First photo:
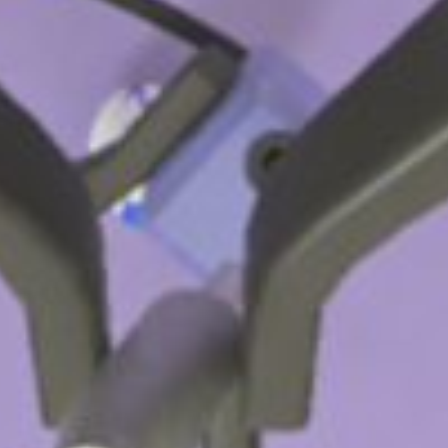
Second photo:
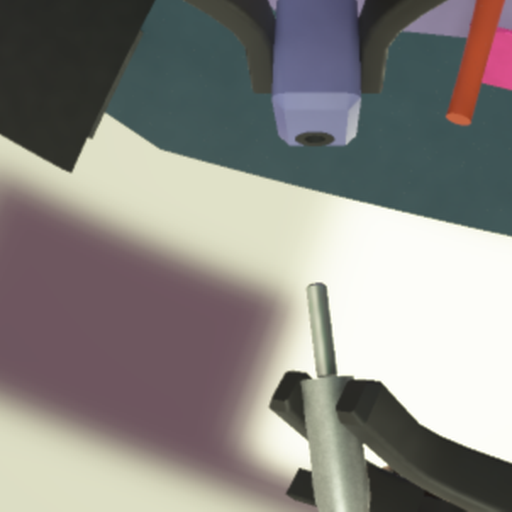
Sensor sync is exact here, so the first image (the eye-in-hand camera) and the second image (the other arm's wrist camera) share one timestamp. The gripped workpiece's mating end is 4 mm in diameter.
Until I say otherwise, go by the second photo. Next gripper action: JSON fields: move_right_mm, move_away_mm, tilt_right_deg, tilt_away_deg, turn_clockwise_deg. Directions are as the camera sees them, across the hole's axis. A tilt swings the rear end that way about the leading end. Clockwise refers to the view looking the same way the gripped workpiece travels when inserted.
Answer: {"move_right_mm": -0.4, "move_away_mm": 4.6, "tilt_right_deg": -7, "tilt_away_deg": 5, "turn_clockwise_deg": 0}
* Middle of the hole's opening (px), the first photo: (280, 165)
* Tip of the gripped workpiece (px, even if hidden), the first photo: (235, 277)
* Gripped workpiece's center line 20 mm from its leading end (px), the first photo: (187, 350)
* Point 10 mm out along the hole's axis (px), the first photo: (278, 188)
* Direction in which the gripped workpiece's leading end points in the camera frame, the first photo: [0.23, -0.40, 0.89]
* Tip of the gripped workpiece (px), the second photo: (316, 284)
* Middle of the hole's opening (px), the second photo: (314, 139)
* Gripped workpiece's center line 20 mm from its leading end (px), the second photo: (329, 389)
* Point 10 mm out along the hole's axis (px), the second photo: (314, 184)
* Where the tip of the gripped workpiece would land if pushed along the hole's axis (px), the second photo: (316, 130)
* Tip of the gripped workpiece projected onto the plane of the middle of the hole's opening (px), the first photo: (250, 191)
